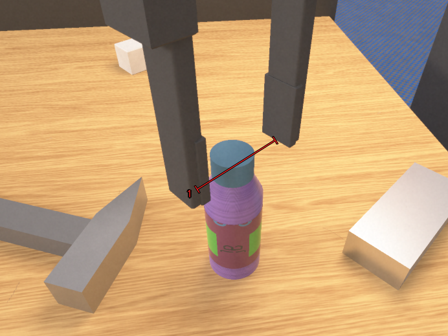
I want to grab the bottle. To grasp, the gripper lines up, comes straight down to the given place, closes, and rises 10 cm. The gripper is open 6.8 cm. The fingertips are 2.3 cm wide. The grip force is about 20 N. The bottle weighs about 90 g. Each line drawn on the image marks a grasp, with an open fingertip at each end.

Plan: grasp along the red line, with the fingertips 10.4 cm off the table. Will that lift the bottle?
Yes.
